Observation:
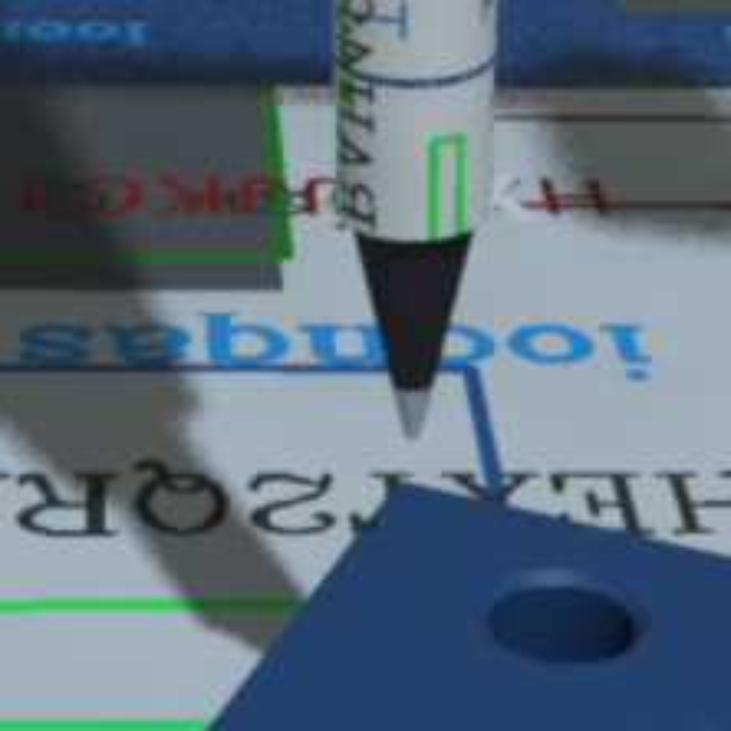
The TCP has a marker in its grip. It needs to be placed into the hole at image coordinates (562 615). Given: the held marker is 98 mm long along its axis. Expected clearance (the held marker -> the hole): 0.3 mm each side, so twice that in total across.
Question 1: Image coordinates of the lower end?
(412,435)

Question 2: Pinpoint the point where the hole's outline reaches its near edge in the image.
(561,656)

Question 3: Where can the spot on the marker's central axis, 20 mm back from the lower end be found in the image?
(413,241)

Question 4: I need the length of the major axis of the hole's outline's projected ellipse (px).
148

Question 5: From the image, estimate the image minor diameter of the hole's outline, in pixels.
80

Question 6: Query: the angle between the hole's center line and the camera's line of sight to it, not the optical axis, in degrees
57

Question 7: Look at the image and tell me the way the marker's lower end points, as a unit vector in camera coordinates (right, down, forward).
[0.02, 0.79, 0.61]

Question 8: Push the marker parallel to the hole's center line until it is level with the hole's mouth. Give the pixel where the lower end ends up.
(403,577)

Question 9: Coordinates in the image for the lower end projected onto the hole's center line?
(577,472)

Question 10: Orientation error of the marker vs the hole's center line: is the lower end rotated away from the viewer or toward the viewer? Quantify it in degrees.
1° away

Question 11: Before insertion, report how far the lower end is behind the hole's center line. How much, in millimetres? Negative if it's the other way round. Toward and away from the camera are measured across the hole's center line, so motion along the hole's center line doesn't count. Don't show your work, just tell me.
+4.8

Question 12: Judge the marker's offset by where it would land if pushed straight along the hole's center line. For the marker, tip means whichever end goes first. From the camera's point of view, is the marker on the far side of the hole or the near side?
The far side

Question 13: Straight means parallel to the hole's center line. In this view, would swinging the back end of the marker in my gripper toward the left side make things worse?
Yes

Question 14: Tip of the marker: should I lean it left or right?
Left.
